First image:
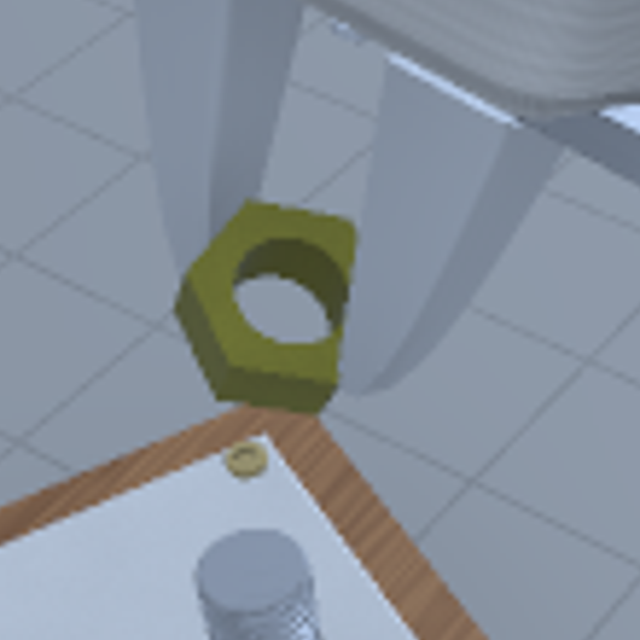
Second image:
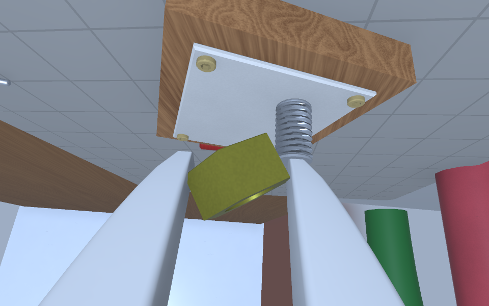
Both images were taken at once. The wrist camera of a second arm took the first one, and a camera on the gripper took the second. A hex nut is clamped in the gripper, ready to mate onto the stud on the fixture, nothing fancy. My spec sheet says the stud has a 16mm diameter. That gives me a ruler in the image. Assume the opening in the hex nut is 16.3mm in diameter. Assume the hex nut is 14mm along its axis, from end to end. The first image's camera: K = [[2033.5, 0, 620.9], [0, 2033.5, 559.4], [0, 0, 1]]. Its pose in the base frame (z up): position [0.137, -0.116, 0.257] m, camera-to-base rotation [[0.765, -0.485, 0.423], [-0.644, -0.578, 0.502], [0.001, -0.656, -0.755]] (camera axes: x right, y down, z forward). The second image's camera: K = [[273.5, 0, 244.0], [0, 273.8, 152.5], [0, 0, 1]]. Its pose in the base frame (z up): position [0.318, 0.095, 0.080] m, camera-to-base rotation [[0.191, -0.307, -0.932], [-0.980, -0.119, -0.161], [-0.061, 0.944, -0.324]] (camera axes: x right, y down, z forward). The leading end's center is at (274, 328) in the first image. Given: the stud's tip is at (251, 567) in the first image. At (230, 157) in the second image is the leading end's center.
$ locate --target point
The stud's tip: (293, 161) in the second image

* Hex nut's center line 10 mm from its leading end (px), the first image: (287, 300)
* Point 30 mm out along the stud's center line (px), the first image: (219, 412)
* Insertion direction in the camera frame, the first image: [0.00, 0.66, 0.75]
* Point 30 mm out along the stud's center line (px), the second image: (293, 238)
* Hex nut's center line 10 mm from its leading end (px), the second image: (244, 187)
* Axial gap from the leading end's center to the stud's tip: 0.009 m
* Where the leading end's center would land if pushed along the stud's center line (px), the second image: (232, 129)
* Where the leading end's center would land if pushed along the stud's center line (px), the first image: (282, 374)
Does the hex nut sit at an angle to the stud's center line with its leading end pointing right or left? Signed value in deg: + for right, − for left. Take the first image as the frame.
-13
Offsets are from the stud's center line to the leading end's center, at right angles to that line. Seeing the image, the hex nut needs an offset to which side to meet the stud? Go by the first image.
The left
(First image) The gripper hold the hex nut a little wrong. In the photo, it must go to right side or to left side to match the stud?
Left side
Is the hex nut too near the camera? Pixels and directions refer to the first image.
No
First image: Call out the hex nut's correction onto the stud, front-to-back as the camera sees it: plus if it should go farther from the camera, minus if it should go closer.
-37 mm
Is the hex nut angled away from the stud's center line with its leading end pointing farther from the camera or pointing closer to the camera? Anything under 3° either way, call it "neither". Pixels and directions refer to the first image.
Farther
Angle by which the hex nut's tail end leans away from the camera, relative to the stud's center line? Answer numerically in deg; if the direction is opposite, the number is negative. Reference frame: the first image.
-27
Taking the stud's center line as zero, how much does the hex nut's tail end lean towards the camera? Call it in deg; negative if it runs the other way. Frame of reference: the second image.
-7
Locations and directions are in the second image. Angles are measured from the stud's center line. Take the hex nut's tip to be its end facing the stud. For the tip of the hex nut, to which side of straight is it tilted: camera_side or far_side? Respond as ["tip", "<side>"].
["tip", "camera_side"]
